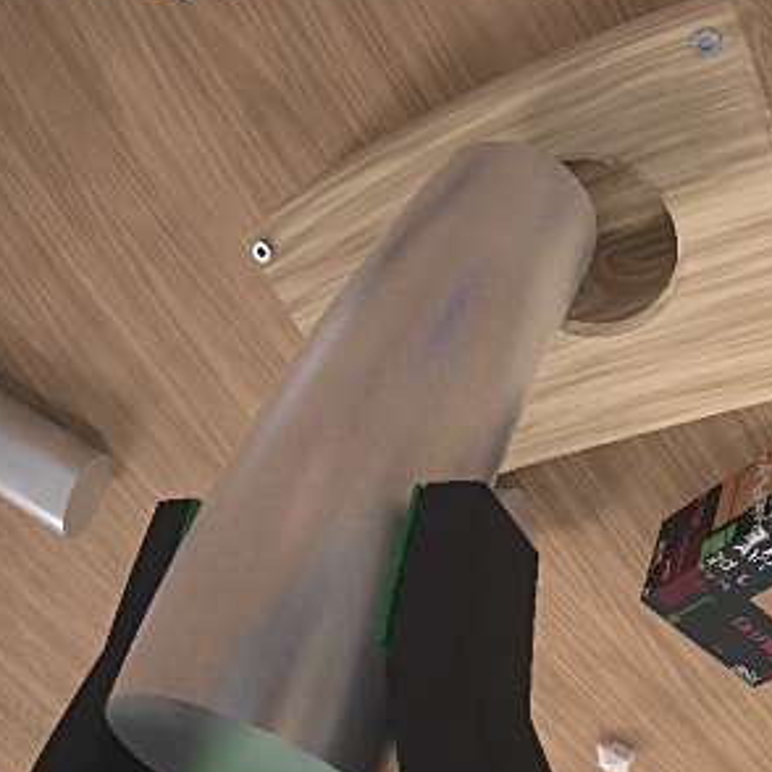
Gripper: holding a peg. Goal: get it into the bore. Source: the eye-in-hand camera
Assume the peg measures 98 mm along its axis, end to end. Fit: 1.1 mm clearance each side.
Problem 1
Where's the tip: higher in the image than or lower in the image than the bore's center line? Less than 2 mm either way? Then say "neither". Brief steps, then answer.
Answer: Tip at (506, 225), bore at (585, 249)
Gap along the axis ≈ 13.0 mm
Pushed straight in, it lands at (532, 196)
Its miss has a component of 58.1 px up in the image
Scale that way ≈ 5.06 px/mm
Offset = 58.1 / 5.06 = 11.5 mm
Answer: Higher
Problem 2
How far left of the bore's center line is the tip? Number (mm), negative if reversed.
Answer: 8.2
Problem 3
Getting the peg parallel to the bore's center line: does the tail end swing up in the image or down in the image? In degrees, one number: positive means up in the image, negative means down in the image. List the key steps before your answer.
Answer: Tip at (506, 225)
50 mm back along its center line: (388, 429)
If it were straight, that would be at (367, 390)
The difference has a component of 43.6 px down in the image
At about 6.96 px/mm, that's 43.6 / 6.96 = 6.3 mm
Its tail end leans asin(6.3 / 50) = 7° that way, so its tip points up in the image
Answer: 7
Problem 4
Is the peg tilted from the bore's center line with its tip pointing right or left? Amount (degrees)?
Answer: 0°
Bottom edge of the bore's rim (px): (601, 328)
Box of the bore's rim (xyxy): [500, 162, 675, 328]
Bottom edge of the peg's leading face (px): (529, 301)
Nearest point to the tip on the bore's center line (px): (563, 280)
